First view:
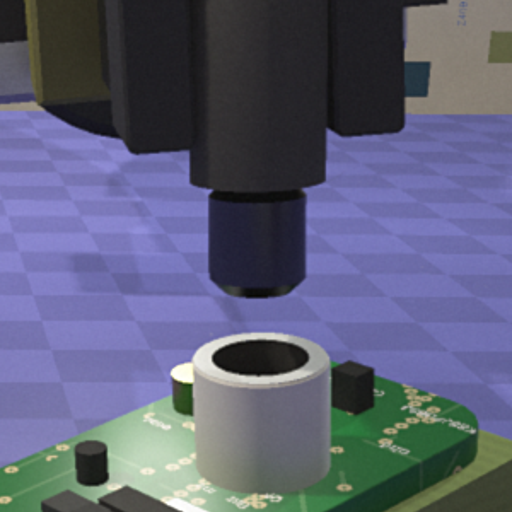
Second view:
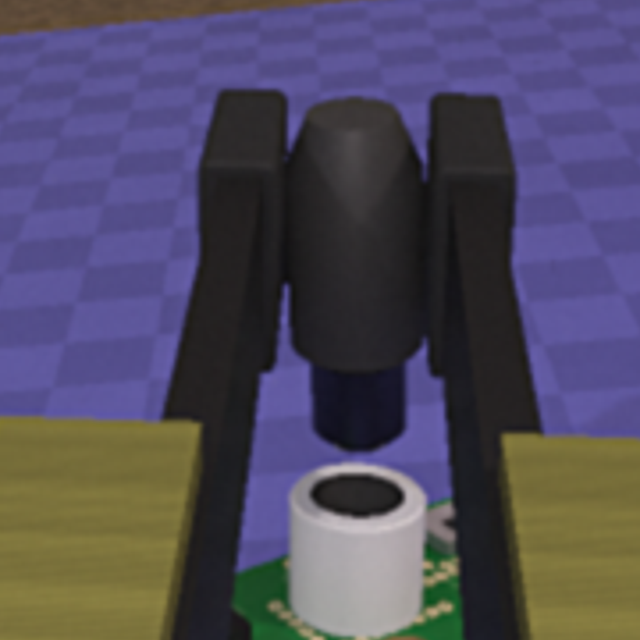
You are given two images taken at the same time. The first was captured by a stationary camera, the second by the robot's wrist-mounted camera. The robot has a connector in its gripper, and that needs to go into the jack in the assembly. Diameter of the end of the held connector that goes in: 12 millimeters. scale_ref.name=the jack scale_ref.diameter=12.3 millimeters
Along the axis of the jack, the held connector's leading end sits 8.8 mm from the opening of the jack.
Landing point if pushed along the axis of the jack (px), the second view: (358, 498)
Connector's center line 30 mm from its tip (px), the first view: (257, 49)
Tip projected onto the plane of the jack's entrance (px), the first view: (258, 355)
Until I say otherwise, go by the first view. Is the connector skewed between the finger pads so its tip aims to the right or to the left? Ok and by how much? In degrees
Left, 2°
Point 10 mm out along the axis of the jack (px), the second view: (359, 422)
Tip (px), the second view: (359, 435)
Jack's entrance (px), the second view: (357, 494)
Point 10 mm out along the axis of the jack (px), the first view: (258, 284)
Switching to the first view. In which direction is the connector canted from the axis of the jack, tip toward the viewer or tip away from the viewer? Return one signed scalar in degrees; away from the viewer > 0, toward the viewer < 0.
-7
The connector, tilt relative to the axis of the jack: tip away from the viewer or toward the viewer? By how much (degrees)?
Toward, 7°
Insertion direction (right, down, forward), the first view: [0.09, 0.93, 0.35]
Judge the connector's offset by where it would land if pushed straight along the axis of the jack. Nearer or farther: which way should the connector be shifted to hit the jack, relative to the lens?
Nearer
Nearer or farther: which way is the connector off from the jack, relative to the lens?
Farther
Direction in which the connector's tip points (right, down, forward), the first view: [0.05, 0.97, 0.23]
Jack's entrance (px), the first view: (260, 357)
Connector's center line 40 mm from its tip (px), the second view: (352, 139)
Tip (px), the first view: (257, 290)
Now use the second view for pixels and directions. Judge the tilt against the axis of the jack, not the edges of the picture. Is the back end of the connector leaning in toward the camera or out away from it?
toward
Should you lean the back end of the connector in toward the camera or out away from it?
away
